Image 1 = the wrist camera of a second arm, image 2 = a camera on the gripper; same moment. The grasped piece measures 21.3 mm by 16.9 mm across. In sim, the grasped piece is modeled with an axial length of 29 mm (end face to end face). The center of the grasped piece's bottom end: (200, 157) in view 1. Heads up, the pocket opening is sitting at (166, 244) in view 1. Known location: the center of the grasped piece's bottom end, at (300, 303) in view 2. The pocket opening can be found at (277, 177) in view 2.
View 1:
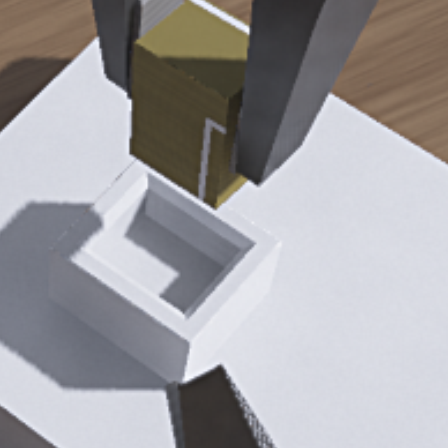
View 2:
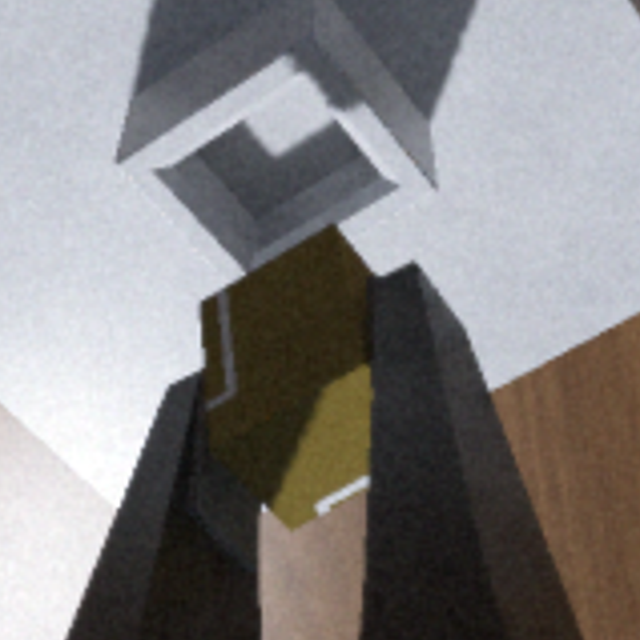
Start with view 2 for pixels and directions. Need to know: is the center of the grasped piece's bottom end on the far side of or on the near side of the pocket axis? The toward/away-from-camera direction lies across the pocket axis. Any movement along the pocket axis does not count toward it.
Far side

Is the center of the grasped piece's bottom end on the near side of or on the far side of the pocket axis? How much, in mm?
Far side, 6 mm
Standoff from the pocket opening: 23 mm
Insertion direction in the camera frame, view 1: [0.02, 0.46, 0.89]

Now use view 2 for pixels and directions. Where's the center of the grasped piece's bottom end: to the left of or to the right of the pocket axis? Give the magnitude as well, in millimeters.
Right, 4 mm

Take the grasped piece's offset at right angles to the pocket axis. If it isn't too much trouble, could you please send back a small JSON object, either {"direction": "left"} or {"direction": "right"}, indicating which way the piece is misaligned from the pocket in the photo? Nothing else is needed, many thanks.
{"direction": "right"}

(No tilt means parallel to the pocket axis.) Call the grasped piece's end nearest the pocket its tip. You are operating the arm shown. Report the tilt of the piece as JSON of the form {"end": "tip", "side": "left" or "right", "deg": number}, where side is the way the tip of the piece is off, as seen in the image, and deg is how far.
{"end": "tip", "side": "left", "deg": 7}

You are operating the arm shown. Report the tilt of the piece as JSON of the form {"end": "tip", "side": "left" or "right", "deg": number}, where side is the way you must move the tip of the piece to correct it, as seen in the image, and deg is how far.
{"end": "tip", "side": "right", "deg": 7}

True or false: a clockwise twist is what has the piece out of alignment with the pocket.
True

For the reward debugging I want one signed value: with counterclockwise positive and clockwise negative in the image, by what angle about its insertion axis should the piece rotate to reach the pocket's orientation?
3°
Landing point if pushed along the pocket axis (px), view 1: (189, 223)
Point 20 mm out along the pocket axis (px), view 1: (174, 188)
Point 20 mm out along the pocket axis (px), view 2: (273, 254)
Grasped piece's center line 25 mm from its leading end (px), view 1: (209, 62)
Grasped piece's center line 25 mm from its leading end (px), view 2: (322, 426)
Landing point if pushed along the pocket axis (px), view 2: (302, 212)

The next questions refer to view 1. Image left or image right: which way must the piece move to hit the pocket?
Image left

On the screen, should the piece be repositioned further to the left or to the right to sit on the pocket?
It should be repositioned further to the left.
